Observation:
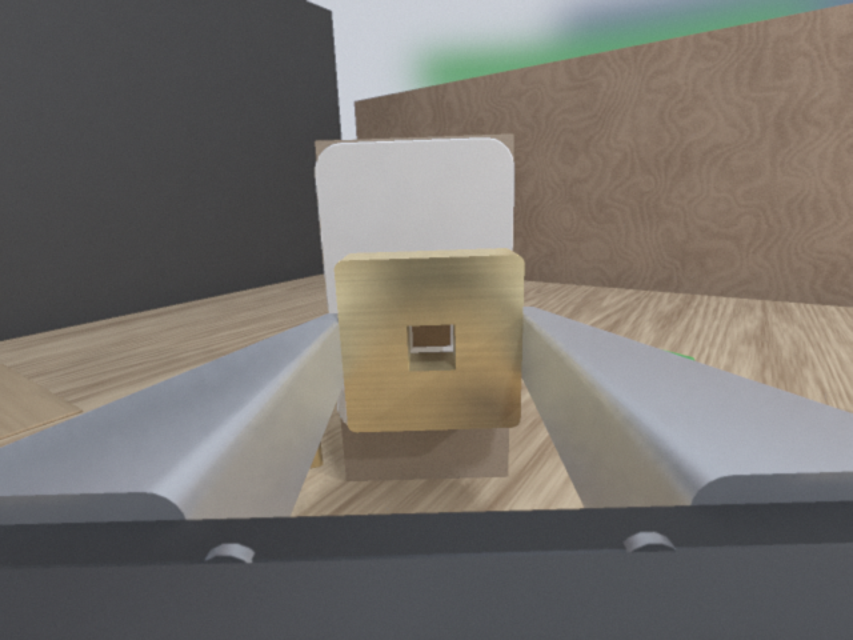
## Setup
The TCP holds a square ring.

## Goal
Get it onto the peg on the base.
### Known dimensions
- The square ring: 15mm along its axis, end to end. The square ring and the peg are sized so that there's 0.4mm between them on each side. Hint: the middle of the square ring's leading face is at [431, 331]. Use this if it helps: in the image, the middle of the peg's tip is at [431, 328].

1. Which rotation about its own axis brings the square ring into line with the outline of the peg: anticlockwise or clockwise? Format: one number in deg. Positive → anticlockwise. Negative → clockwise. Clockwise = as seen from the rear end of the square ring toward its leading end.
0
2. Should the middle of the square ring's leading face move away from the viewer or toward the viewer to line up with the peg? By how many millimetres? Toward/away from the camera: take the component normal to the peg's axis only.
0.2 mm away
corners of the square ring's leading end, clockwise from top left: [343, 253], [513, 247], [510, 403], [356, 407]
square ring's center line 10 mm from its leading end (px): [431, 342]
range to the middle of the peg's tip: 13.5 cm
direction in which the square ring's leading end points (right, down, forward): [0.00, -0.27, 0.96]
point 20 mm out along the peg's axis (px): [432, 350]
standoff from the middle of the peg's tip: 4.2 mm
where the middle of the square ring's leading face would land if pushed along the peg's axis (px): [430, 327]
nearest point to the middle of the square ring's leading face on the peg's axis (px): [431, 332]
